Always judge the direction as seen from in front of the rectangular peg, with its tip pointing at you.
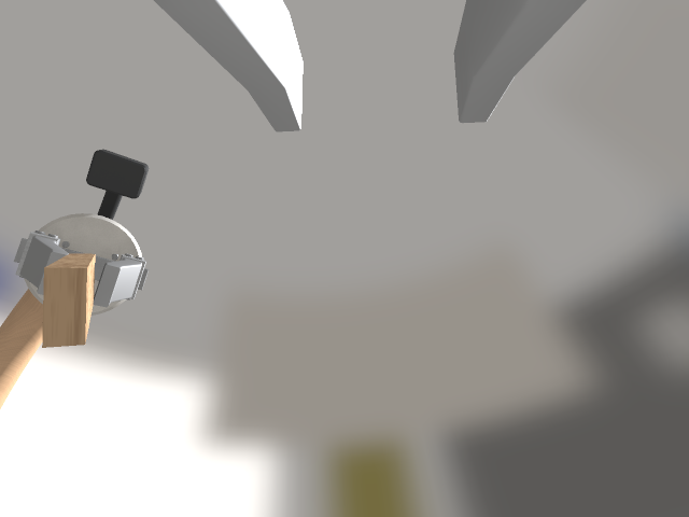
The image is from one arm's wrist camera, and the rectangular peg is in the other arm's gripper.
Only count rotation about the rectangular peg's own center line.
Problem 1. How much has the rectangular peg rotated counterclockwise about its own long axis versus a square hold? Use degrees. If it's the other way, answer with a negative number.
+15
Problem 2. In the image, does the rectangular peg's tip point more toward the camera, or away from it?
Toward
